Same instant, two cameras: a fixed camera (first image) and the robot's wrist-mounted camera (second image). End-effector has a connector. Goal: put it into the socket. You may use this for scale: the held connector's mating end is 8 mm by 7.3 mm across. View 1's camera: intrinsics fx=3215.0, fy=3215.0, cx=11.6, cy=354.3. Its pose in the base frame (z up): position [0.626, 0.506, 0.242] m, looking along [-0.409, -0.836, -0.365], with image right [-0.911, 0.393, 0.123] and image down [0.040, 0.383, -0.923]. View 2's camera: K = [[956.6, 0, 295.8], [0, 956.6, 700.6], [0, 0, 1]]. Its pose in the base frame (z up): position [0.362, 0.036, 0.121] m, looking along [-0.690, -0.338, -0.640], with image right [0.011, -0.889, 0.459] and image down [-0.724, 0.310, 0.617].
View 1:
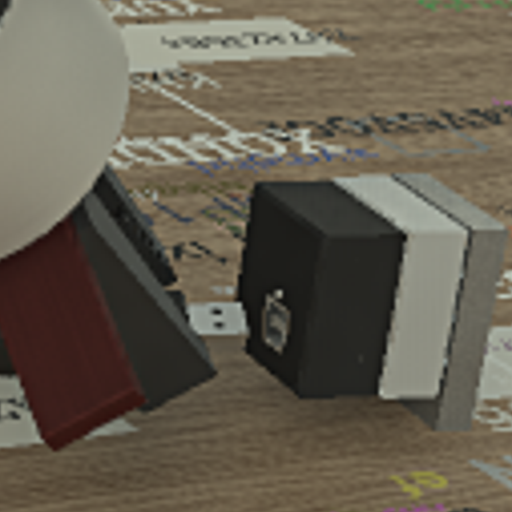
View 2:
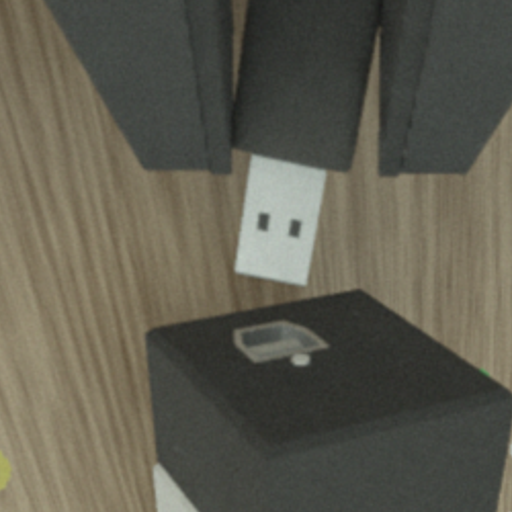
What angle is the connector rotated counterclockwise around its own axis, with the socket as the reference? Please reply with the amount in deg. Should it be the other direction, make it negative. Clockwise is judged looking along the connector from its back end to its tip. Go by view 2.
-28
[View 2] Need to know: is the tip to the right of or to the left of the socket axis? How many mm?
0.6 mm left
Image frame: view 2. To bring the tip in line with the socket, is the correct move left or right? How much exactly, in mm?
0.6 mm right
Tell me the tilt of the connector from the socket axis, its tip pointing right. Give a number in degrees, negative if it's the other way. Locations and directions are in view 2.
-10
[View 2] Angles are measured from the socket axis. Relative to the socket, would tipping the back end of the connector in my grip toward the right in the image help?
No
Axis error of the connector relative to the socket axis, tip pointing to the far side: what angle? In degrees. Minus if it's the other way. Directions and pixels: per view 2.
-11
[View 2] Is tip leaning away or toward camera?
toward
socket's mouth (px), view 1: (275, 324)
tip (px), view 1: (242, 329)
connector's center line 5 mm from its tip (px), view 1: (218, 330)
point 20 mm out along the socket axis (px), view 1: (186, 328)
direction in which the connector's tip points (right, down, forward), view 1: [0.99, -0.03, 0.16]
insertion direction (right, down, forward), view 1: [0.91, -0.04, 0.41]
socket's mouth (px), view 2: (275, 339)
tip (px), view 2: (270, 275)
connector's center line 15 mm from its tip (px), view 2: (294, 126)
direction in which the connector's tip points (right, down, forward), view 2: [-0.19, 0.83, 0.53]
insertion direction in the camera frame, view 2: [-0.01, 0.72, 0.69]
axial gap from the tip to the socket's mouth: 7.5 mm
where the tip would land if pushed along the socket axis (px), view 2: (270, 338)
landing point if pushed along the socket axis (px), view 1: (275, 328)
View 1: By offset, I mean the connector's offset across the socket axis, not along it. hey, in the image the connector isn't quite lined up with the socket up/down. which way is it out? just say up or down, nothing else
down
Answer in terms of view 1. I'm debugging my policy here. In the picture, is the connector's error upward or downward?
Downward
